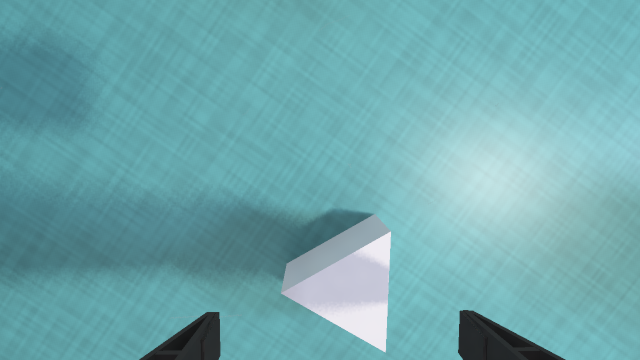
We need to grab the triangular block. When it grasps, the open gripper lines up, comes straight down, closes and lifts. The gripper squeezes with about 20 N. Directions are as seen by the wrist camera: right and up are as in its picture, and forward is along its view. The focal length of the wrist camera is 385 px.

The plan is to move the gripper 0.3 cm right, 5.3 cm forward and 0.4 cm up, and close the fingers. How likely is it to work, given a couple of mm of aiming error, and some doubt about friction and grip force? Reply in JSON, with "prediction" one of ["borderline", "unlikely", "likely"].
{"prediction": "likely"}

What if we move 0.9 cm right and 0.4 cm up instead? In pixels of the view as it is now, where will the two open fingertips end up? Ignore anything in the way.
(247, 322) and (485, 320)

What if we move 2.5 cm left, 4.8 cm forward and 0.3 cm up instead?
(191, 284) and (366, 283)
